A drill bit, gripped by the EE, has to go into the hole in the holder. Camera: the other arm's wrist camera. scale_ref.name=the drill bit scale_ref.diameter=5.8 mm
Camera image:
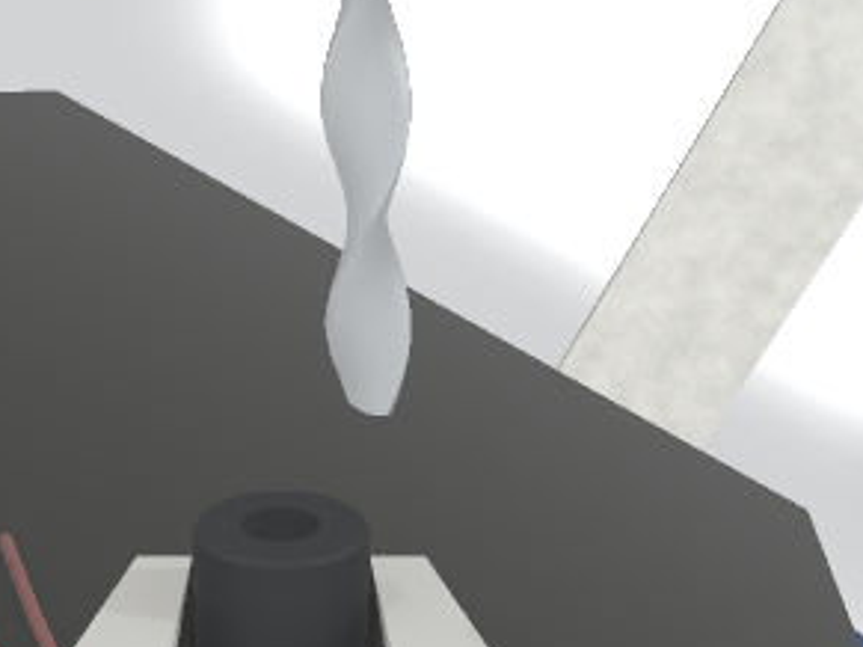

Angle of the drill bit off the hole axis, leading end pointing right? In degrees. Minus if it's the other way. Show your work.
Leading end at [368, 401]
20 mm back along its center line: [365, 103]
If it were straight, that would be at [377, 101]
The difference has a component of 11.9 px left
At about 15.91 px/mm, that's 11.9 / 15.91 = 0.7 mm
Its rear end leans asin(0.7 / 20) = 2° that way, so its leading end points right
Answer: 2

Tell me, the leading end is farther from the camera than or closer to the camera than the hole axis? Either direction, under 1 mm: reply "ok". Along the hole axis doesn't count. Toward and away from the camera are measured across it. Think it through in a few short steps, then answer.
Leading end at [368, 401], hole at [281, 524]
Gap along the axis ≈ 11.8 mm
Pushed straight in, it lands at [364, 554]
Its miss has a component of 28.9 px closer to the camera
Scale that way ≈ 5.71 px/mm
Offset = 28.9 / 5.71 = 5.1 mm
Answer: closer

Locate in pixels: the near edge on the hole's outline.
[279, 541]

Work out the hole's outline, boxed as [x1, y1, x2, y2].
[240, 507, 321, 541]

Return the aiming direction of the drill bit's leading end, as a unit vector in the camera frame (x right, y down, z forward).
[0.04, 0.88, 0.46]

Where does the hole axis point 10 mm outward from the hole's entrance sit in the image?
[281, 400]

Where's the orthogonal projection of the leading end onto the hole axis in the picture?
[281, 376]
